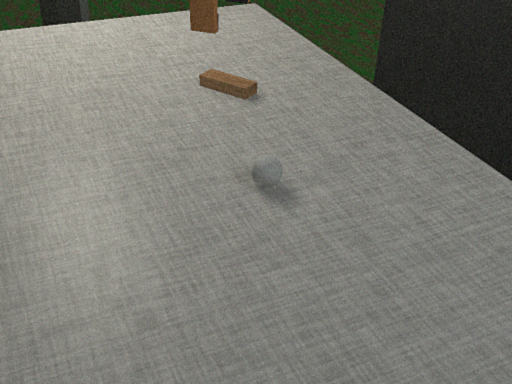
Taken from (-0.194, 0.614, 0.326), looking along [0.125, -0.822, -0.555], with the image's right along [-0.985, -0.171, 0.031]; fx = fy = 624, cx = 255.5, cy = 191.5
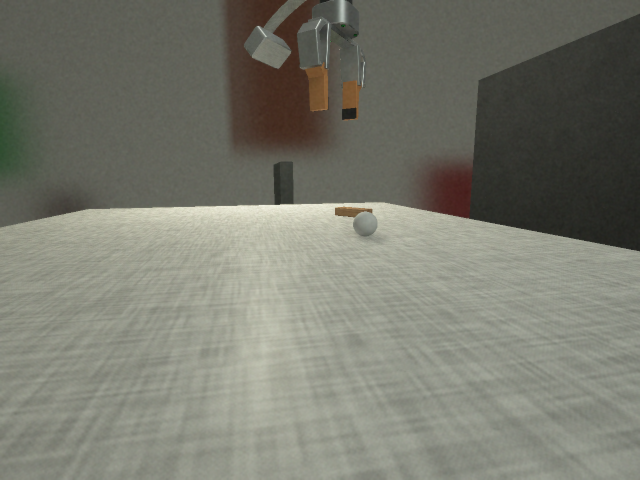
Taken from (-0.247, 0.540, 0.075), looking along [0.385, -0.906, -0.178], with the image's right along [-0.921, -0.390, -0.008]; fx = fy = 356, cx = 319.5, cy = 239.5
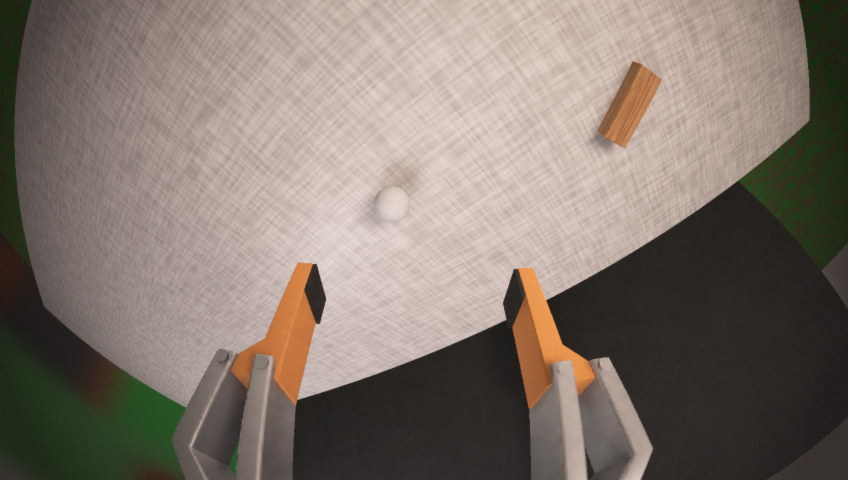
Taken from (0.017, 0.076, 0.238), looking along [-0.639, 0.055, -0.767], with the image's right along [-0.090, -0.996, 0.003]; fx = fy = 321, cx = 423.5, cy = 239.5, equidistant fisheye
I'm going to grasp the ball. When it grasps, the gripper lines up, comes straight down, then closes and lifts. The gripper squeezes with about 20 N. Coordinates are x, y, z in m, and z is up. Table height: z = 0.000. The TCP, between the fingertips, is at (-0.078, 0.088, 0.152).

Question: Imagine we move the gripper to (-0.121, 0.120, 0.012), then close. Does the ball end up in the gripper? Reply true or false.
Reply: true
